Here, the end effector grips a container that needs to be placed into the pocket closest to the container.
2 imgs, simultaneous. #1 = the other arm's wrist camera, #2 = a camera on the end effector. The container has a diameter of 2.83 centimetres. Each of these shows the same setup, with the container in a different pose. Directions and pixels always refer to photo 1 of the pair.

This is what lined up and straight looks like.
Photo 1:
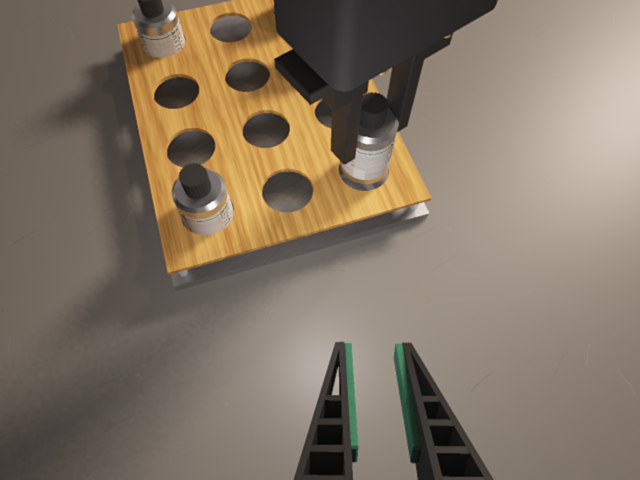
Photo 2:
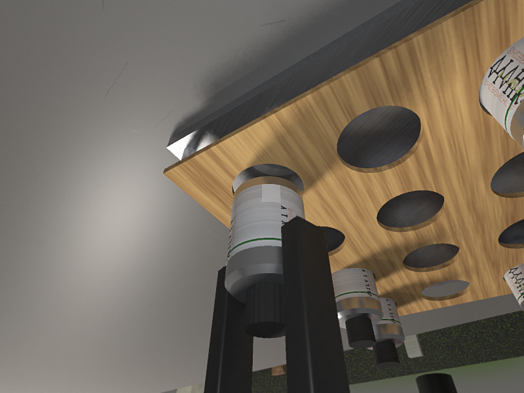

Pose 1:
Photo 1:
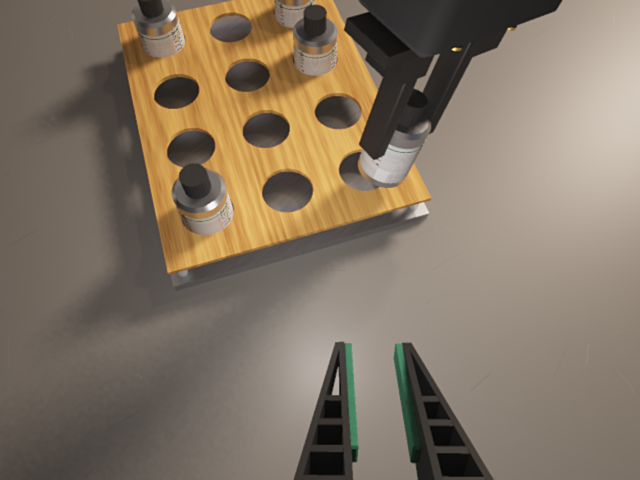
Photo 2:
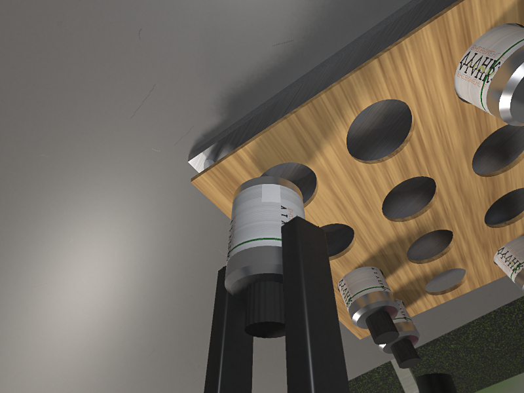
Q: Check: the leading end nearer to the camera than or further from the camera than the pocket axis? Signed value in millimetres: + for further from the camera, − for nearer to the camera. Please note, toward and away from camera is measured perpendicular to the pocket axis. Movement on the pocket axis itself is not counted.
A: -7.3
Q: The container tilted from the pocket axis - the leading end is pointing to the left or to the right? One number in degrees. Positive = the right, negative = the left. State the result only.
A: -9
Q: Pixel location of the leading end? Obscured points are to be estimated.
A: (381, 170)
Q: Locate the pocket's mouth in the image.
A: (363, 169)
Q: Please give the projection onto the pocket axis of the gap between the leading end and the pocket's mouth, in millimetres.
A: 12.1

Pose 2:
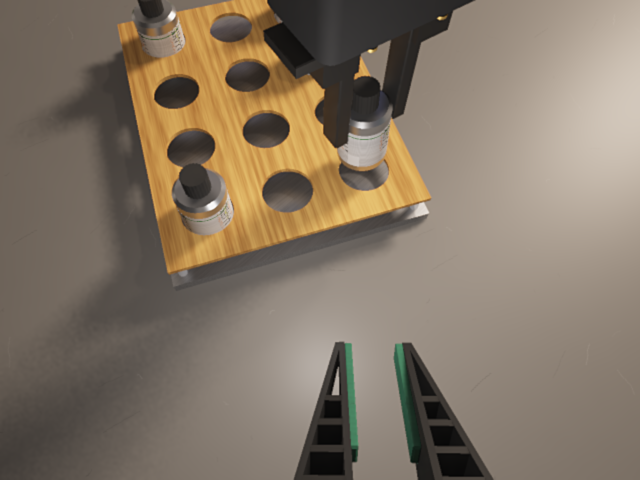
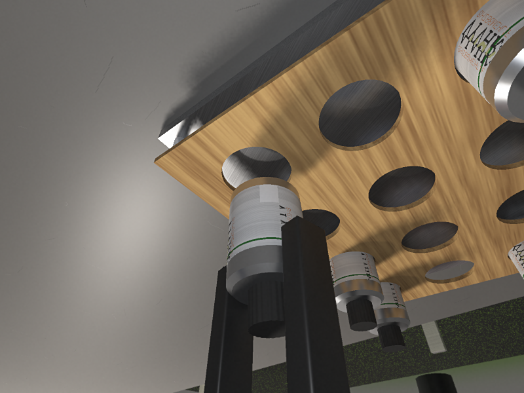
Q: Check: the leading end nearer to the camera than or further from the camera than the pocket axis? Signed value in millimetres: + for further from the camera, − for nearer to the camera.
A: 3.9
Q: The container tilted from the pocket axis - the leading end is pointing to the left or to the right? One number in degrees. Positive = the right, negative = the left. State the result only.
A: 2
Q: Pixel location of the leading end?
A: (361, 152)
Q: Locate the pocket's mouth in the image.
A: (363, 169)
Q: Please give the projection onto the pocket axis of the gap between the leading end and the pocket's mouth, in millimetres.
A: 10.9
